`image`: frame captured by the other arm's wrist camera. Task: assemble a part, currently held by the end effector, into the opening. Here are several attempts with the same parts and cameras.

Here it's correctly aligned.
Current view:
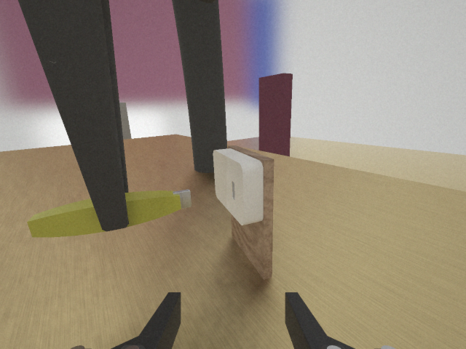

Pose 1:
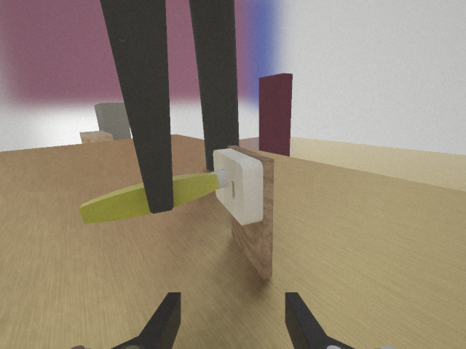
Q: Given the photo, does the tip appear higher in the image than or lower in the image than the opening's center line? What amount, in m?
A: 0.0083 m higher

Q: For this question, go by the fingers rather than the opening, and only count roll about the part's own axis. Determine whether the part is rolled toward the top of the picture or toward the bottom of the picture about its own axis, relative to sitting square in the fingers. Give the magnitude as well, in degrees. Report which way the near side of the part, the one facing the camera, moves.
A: 6 degrees up

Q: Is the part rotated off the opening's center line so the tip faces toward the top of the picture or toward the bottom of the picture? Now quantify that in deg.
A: 5 degrees up

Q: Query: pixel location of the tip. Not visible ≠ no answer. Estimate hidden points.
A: x=226, y=177

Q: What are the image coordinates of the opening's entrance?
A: x=233, y=190

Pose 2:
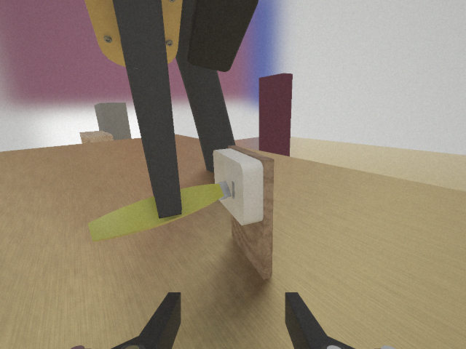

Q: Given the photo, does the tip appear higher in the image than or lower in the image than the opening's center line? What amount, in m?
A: 0.0016 m higher

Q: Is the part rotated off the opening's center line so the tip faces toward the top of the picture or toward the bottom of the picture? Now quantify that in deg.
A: 7 degrees up

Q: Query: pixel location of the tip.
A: x=227, y=188

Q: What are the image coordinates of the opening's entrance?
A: x=233, y=190

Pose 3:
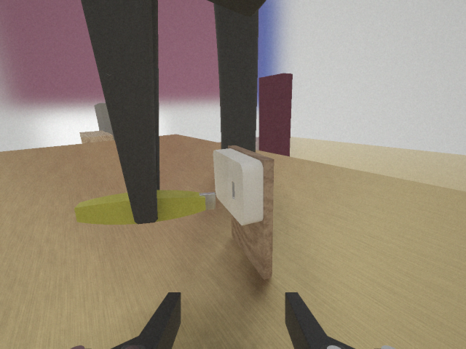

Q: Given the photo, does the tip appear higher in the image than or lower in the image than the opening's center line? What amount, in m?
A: 0.0040 m lower

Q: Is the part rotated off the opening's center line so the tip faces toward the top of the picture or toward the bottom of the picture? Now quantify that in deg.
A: 6 degrees down

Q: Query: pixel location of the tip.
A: x=215, y=200

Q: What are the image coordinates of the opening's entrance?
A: x=233, y=190

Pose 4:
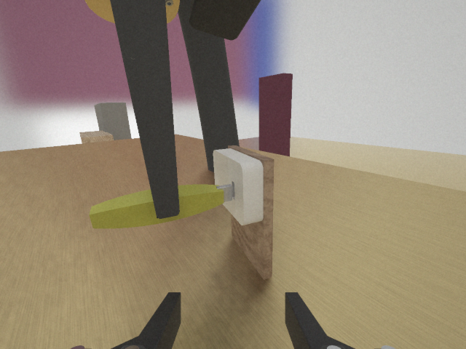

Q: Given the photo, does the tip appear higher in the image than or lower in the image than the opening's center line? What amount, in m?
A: 0.0009 m lower

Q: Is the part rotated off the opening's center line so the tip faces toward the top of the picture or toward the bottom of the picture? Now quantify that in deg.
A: 0 degrees

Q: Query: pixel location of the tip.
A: x=231, y=192

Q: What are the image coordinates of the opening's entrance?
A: x=233, y=190

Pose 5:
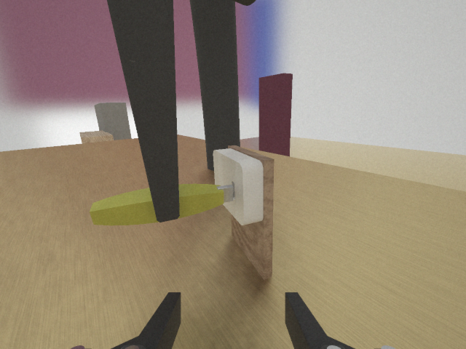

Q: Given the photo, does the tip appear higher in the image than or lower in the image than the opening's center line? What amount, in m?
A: 0.0013 m lower

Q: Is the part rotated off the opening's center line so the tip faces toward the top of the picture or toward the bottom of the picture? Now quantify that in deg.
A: 2 degrees down

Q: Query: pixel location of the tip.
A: x=232, y=192

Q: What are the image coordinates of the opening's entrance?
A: x=233, y=190

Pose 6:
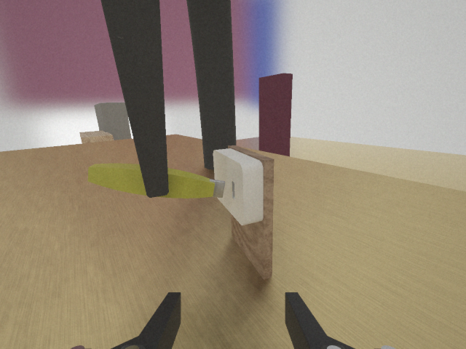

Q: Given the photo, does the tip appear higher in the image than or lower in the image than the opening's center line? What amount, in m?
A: 0.0015 m higher

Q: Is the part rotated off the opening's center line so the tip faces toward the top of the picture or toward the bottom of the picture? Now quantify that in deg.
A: 17 degrees down

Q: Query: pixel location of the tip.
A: x=223, y=189

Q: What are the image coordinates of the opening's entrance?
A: x=233, y=190
